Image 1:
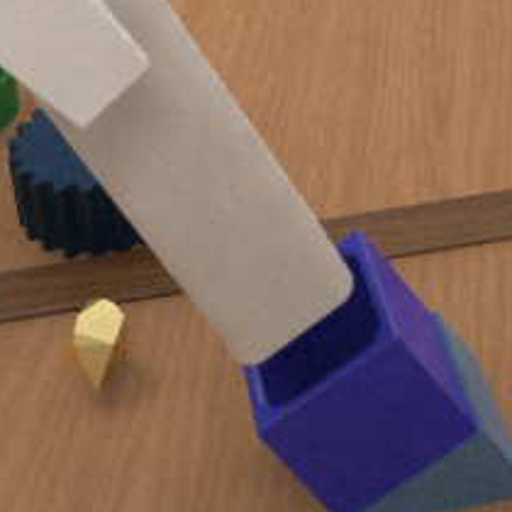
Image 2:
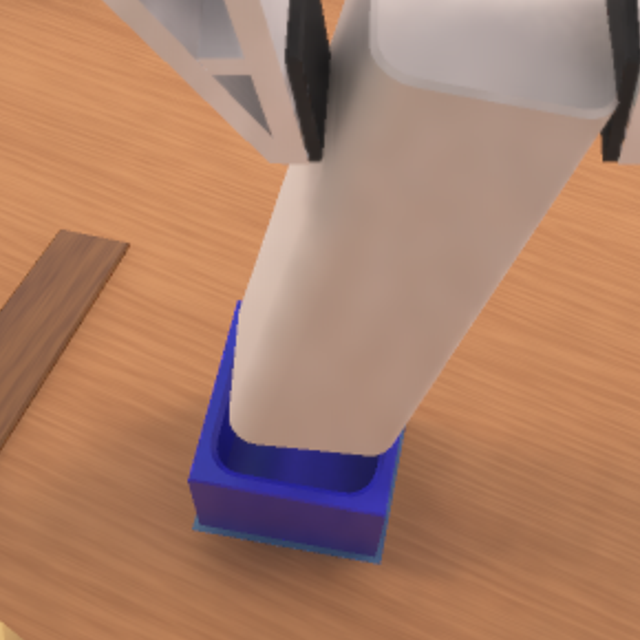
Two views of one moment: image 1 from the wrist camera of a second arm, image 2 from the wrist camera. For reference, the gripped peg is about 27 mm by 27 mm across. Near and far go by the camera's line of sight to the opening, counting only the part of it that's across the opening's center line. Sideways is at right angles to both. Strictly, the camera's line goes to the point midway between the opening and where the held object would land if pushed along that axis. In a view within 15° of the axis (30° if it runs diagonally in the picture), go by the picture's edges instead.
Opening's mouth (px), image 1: (309, 326)
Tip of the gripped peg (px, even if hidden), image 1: (276, 285)
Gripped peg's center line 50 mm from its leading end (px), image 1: (159, 125)
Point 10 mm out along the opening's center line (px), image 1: (281, 293)
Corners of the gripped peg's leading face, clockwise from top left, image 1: (200, 279), (303, 205), (358, 290), (247, 372)
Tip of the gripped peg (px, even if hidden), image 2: (316, 373)
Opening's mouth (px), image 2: (308, 403)
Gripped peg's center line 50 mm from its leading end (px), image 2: (396, 207)
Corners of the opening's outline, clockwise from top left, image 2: (249, 316), (400, 345), (371, 496), (209, 466)
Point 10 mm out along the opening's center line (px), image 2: (308, 383)
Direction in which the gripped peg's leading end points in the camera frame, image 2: [-0.31, 0.58, 0.76]
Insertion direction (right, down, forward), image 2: [-0.12, 0.52, 0.85]
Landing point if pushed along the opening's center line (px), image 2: (315, 400)
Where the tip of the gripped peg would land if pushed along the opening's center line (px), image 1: (313, 327)

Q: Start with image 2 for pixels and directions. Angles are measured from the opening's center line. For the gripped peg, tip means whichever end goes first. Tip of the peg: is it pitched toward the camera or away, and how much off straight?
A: Toward, 5.3°

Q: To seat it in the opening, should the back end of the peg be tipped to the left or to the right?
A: left

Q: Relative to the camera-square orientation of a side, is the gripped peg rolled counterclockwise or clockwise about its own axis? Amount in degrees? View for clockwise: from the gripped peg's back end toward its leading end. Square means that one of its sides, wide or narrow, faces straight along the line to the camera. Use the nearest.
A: Counterclockwise, 20.6°

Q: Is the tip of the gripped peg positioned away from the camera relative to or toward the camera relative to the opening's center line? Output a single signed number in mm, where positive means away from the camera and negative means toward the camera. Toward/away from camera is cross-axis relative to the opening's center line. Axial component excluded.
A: +0.6

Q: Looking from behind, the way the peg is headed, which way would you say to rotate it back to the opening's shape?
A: Clockwise.

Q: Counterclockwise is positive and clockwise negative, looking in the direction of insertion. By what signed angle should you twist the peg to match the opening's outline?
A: -8.8°

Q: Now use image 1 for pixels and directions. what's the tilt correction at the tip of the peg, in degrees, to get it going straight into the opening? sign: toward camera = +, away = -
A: +11.7°
